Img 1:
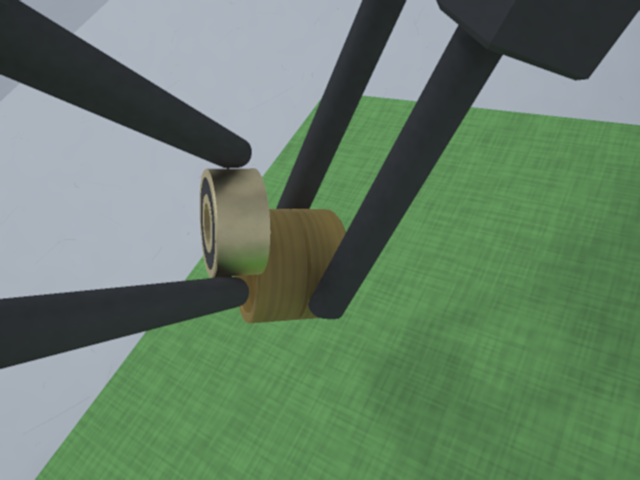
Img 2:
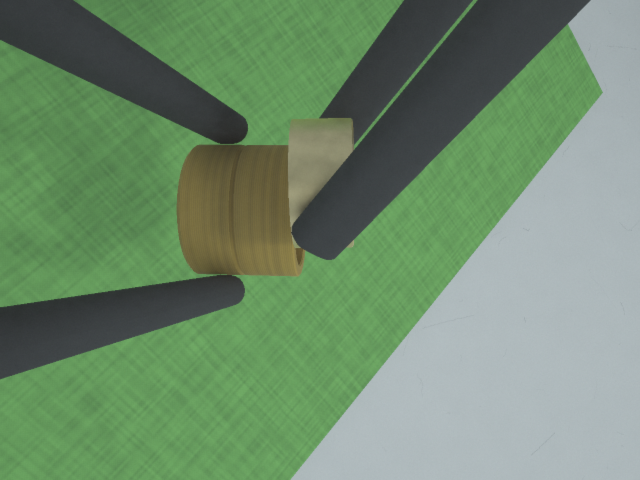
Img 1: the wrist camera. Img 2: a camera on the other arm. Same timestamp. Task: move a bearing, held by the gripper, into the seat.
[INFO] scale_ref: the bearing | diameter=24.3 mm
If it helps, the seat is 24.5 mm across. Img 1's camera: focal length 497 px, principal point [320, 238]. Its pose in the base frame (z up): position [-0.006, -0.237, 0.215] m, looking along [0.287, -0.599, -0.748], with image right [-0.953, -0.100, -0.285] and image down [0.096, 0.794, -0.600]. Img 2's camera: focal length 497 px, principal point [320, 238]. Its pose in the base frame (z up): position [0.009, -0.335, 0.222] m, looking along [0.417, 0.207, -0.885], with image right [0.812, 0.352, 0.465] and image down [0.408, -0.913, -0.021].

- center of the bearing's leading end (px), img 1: [255, 221]
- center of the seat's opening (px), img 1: [244, 265]
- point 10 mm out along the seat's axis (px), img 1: [205, 267]
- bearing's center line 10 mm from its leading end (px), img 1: [211, 223]
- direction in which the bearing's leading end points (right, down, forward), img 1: [0.93, -0.06, 0.36]
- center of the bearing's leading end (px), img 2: [294, 184]
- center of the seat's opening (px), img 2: [301, 211]
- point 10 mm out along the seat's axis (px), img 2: [345, 211]
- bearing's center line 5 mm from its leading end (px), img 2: [320, 183]
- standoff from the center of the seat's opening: 1 mm
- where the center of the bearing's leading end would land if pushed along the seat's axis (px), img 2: [290, 184]
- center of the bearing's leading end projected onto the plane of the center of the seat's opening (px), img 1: [258, 221]
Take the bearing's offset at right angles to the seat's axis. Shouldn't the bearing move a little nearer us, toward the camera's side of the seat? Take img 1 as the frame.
No
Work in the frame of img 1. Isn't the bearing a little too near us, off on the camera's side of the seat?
Yes
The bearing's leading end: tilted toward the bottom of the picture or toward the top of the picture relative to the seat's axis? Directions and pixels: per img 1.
up
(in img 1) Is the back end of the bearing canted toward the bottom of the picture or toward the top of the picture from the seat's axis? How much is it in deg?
2.7 deg down
